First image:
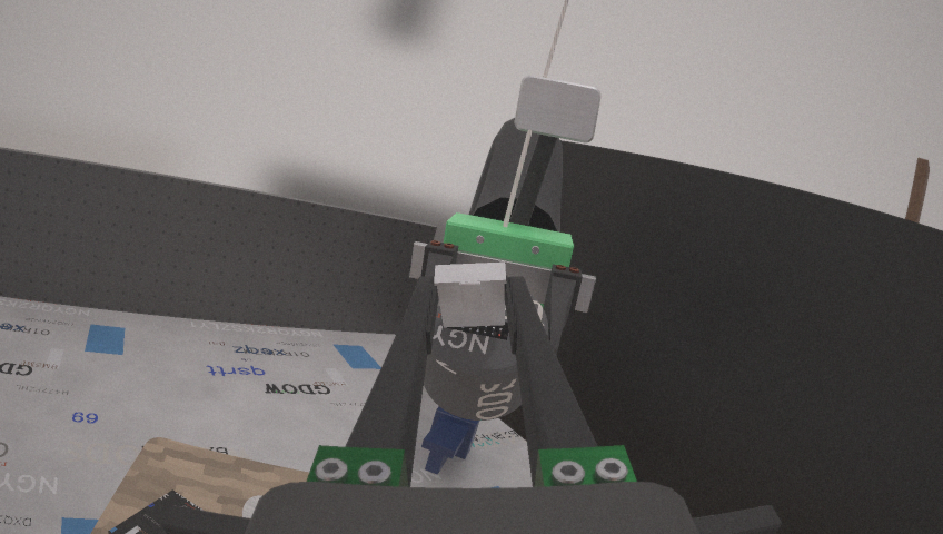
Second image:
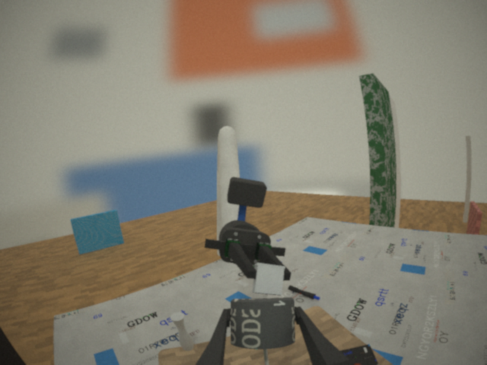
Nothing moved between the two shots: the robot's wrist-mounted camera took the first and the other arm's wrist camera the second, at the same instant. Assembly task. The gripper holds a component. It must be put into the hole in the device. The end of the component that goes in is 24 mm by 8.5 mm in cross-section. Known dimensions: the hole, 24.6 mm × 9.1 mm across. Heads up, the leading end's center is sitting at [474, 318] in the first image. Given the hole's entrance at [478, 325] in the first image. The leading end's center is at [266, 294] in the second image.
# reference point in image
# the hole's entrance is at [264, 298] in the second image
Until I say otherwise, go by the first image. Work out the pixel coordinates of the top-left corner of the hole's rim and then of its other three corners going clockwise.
[451, 310], [510, 322], [506, 340], [446, 327]
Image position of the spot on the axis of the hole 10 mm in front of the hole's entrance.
[480, 309]
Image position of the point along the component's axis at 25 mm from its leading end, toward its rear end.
[470, 274]
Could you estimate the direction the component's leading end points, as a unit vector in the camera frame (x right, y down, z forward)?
[0.06, 0.71, 0.70]
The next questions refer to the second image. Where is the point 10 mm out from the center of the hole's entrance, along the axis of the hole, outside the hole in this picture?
[264, 287]
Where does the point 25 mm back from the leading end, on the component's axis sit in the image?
[269, 266]
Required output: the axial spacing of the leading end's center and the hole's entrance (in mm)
4 mm
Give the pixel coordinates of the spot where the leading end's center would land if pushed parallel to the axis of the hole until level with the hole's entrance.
[266, 298]
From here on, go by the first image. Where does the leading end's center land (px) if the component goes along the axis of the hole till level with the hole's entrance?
[473, 324]
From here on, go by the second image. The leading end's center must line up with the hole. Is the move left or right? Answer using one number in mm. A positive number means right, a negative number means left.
-2
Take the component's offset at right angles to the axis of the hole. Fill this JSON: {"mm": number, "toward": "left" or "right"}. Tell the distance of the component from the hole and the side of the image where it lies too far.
{"mm": 2, "toward": "right"}
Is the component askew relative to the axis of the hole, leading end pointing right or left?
Left
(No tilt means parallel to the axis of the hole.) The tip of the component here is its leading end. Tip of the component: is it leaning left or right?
Left.
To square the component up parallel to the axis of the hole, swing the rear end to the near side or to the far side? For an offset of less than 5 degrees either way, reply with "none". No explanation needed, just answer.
none
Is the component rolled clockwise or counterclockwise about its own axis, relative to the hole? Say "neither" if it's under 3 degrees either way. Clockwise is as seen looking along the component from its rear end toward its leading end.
Counterclockwise
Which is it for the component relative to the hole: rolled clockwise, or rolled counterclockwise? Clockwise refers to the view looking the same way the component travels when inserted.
Counterclockwise
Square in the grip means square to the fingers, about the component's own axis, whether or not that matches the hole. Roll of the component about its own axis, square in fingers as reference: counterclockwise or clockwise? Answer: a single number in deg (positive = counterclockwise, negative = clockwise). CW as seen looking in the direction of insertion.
0
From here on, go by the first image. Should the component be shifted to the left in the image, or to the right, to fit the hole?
It should be shifted to the right.
